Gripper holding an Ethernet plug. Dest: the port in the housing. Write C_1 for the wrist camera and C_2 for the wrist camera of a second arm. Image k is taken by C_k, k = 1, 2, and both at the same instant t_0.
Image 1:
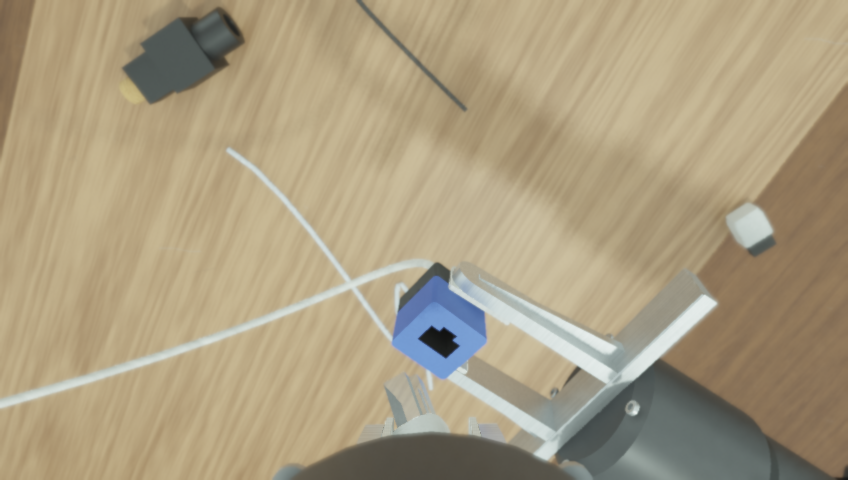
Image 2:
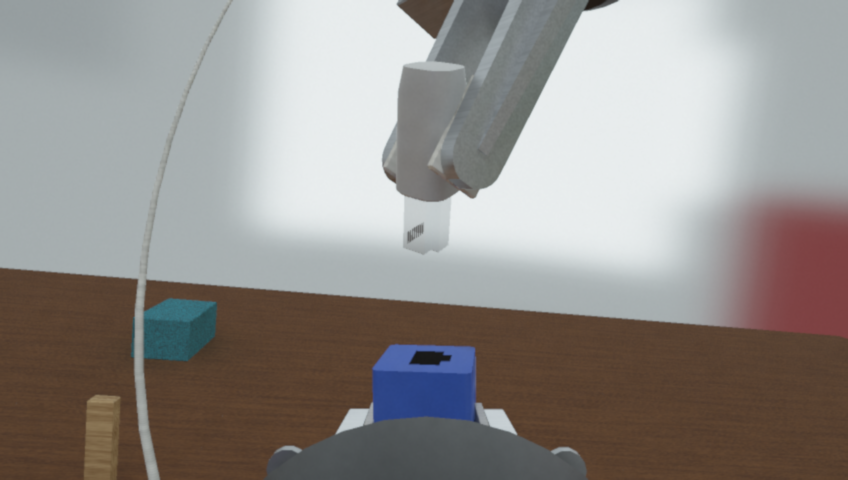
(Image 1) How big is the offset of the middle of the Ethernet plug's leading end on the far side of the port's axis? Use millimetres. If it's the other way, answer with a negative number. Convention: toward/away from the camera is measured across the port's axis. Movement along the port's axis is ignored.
-5

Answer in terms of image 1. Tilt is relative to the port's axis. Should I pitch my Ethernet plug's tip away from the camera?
Yes.

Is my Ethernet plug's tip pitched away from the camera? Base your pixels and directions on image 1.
No.
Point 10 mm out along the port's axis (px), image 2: [426, 317]
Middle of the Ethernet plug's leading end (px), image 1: [402, 386]
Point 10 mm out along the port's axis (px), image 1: [437, 362]
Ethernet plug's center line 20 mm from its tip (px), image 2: [429, 171]
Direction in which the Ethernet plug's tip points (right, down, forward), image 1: [-0.31, -0.57, 0.76]

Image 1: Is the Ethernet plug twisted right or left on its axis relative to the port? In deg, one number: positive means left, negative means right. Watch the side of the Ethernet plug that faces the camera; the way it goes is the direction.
-25
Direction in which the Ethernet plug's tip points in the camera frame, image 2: [-0.04, 0.89, 0.45]
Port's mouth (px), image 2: [427, 357]

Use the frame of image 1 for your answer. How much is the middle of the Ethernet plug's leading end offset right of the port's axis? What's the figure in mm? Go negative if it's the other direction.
-10

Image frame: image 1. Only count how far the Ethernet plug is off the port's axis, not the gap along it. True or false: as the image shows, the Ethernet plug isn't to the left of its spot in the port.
False
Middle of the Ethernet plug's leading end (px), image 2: [425, 243]
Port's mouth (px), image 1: [438, 342]
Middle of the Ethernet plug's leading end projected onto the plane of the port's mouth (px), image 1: [410, 327]

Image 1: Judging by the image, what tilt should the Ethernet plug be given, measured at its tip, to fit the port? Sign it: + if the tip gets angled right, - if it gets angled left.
22°

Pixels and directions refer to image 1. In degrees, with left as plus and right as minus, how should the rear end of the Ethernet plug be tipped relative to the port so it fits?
+22°
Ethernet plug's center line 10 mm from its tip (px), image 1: [412, 416]
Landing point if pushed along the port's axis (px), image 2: [426, 346]

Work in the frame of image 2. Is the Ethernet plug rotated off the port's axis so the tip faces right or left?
Left

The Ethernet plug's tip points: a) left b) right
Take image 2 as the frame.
a
